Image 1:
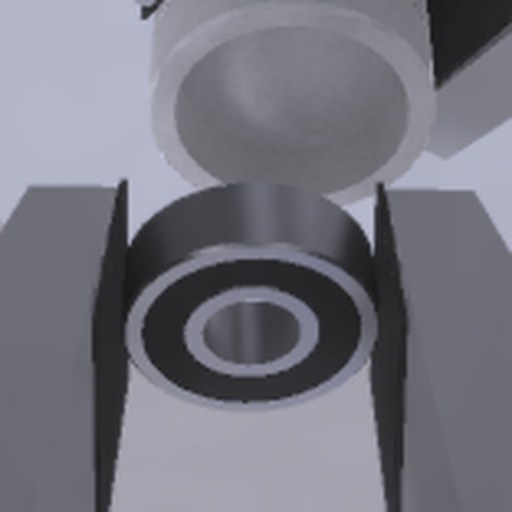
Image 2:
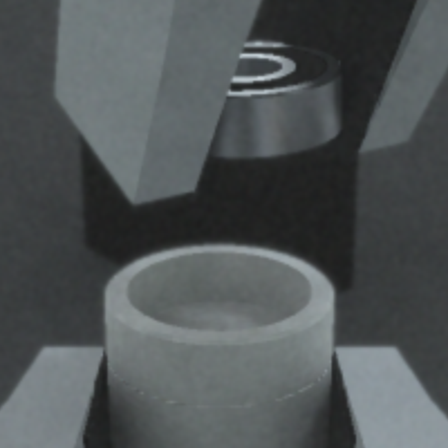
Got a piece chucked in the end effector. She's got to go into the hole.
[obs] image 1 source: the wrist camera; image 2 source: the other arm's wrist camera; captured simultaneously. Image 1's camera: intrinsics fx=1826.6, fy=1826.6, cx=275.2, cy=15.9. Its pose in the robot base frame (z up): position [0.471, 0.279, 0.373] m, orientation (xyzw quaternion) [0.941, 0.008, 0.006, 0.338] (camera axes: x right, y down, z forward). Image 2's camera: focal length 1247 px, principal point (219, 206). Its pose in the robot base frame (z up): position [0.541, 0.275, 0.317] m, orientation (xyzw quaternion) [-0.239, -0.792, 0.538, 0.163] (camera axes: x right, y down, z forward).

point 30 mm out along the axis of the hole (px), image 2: (219, 9)
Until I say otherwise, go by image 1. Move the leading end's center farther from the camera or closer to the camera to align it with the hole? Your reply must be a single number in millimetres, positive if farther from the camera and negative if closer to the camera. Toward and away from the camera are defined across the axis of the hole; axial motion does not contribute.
0
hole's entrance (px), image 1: (291, 116)
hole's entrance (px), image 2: (219, 288)
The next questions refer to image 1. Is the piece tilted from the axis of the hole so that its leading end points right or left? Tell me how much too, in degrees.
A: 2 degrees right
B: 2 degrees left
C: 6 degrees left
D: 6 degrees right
B
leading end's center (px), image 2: (248, 125)
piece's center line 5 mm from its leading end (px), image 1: (251, 321)
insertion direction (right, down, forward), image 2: [0.00, 0.93, 0.36]
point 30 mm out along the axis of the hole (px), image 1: (295, 402)
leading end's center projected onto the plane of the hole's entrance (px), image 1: (250, 114)
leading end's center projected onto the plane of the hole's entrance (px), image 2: (246, 281)
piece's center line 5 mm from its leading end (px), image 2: (246, 78)
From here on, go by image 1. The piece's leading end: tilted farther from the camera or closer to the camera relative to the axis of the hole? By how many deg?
0 degrees
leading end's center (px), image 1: (249, 270)
